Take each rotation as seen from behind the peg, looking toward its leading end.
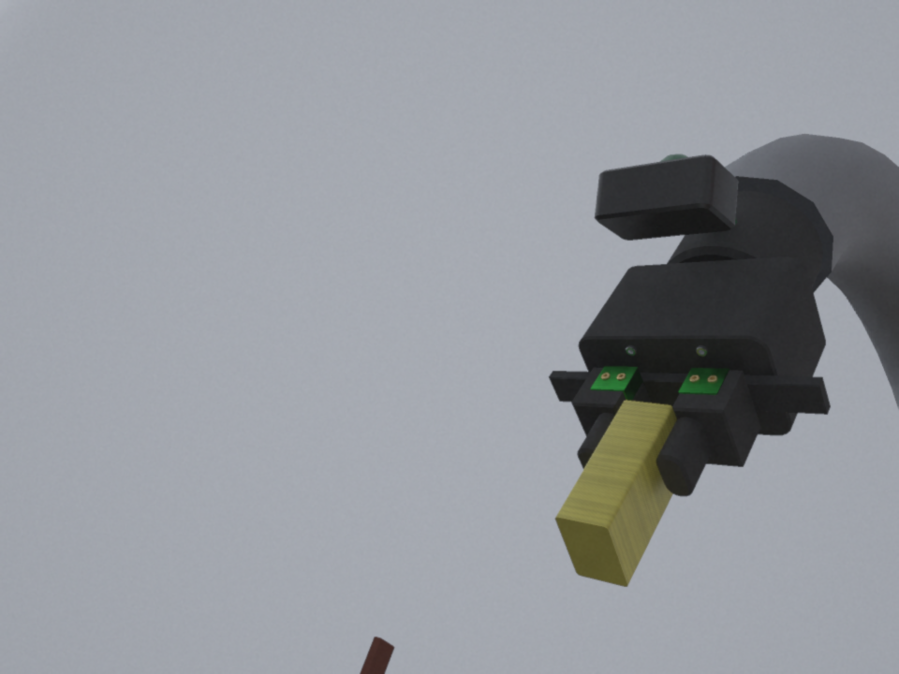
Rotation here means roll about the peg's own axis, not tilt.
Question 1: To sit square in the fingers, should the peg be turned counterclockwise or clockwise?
clockwise

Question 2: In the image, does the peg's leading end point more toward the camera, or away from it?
toward
